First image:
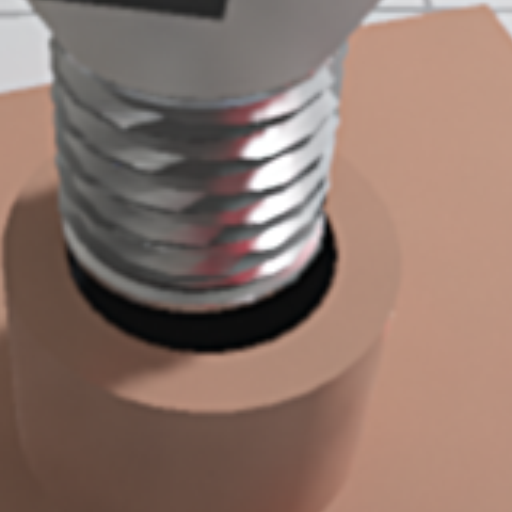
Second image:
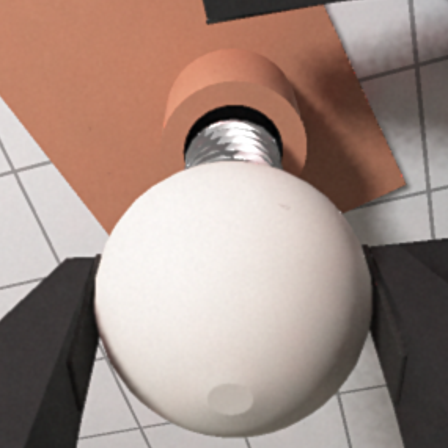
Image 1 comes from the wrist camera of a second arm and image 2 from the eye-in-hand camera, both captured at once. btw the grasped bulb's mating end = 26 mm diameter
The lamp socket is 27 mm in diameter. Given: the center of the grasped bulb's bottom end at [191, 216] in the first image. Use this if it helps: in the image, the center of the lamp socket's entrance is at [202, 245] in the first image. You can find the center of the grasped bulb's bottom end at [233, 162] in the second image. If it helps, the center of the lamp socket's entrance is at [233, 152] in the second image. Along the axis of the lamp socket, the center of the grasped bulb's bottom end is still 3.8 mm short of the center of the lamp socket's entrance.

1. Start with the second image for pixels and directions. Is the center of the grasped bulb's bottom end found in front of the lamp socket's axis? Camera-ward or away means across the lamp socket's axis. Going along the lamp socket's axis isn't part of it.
no
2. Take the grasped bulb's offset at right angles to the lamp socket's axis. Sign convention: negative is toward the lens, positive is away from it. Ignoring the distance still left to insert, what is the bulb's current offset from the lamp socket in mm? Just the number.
1.2
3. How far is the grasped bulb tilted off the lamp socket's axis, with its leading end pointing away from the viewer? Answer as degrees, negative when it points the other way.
-1
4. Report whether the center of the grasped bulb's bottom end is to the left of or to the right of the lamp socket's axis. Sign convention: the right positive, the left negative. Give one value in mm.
-0.2
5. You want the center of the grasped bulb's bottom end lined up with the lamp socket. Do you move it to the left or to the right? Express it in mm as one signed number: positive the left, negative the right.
-0.2
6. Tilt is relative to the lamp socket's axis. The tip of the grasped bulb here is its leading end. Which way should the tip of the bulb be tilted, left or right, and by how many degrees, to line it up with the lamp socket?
Left, 2 degrees
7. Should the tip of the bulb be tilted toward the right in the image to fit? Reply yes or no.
no
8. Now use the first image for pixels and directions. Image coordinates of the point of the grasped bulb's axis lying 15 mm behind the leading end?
[195, 98]
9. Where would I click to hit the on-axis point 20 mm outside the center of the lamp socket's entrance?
[212, 94]
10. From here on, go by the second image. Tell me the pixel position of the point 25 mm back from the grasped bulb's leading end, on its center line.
[232, 211]
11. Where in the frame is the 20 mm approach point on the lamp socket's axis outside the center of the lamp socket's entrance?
[235, 187]
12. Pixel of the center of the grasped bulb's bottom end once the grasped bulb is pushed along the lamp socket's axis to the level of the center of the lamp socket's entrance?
[232, 156]
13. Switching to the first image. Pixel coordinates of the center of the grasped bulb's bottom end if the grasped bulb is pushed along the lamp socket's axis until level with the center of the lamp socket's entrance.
[190, 242]
